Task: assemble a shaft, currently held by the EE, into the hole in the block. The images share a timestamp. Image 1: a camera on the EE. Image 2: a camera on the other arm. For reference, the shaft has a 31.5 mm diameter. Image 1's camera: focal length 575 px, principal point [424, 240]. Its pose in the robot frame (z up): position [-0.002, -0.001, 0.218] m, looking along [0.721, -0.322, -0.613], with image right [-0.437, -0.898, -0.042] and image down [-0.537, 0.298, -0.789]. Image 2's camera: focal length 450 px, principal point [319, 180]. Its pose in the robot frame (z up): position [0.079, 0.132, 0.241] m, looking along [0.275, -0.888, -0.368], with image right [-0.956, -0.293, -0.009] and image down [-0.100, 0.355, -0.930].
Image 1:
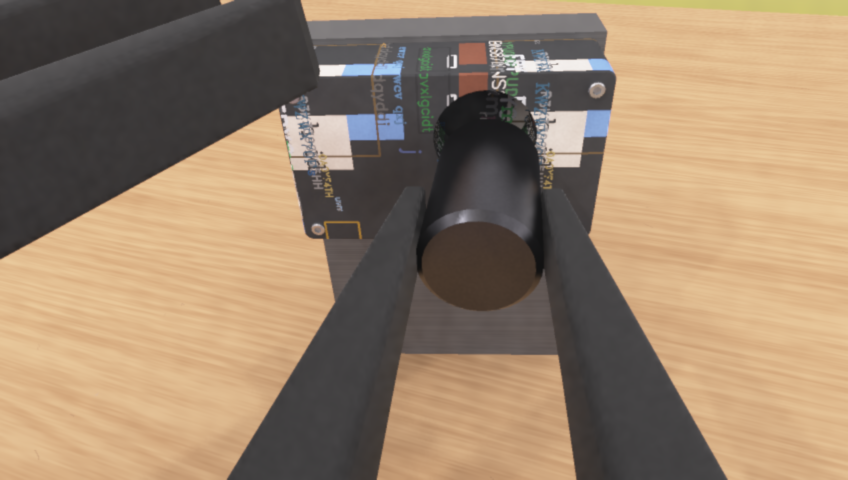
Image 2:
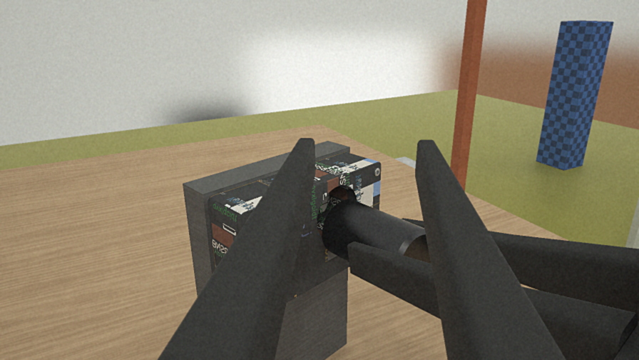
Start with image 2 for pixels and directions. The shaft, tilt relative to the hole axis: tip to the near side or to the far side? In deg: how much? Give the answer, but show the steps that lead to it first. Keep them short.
If it were straight, the shaft would be seen about 53° from end-on
It's seen about 47° from end-on
Its back end leans 53 - 47 = 6° to the near side, so its tip points to the far side
Answer: far side, 6°
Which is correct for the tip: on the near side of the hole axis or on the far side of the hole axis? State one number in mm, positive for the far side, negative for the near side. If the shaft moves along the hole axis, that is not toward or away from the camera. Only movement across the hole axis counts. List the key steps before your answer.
Image 2: tip at [341, 225], hole at [337, 213]
Image 1: tip at [488, 162], hole at [484, 138]
Let g be the gap along the axis, d the offset away from image 2's camera, and s the offset downward in image 2
s ≈ 5.5 mm
In image 2 it looks 4.5 mm out along the axis: 0.79 g + 0.62 d - 0.01 s = 4.5
In image 1 it looks 0.7 mm across the axis (right is positive): 0.77 d - 0.64 s = 0.7
Solving: g = 1.5 mm, d = 5.5 mm
Answer: 5.5
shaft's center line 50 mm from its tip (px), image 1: [479, 257]
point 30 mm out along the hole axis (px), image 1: [488, 191]
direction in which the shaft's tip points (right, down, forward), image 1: [0.14, -0.58, 0.80]
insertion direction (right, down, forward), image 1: [0.05, -0.61, 0.79]
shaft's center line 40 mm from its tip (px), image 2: [395, 251]
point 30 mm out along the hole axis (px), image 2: [380, 231]
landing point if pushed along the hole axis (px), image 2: [339, 224]
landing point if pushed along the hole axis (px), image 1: [488, 160]
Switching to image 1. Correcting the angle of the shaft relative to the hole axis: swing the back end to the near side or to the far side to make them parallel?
far side
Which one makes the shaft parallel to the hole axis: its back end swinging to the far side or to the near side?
far side
